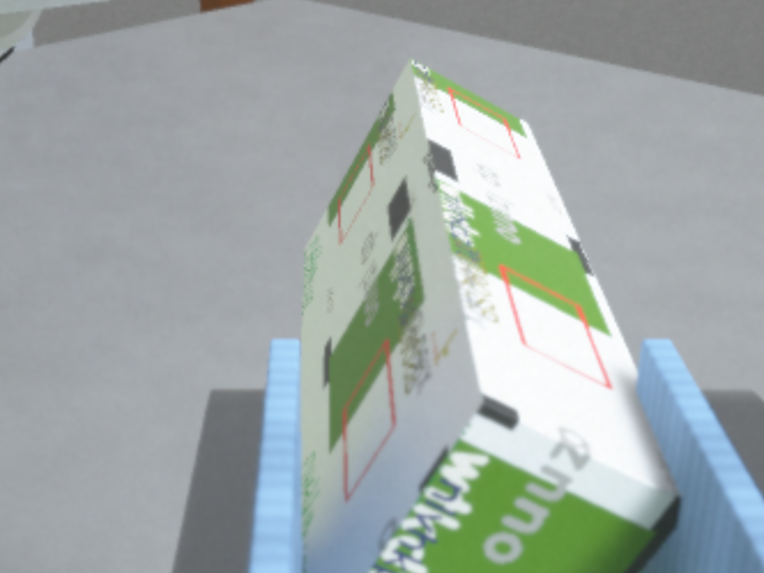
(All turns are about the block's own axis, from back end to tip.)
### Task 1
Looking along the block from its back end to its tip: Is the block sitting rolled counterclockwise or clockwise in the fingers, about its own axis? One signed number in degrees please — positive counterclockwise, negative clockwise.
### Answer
-28
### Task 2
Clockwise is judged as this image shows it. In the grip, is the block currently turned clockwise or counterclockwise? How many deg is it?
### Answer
clockwise, 28°
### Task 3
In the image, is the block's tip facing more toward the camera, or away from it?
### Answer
away
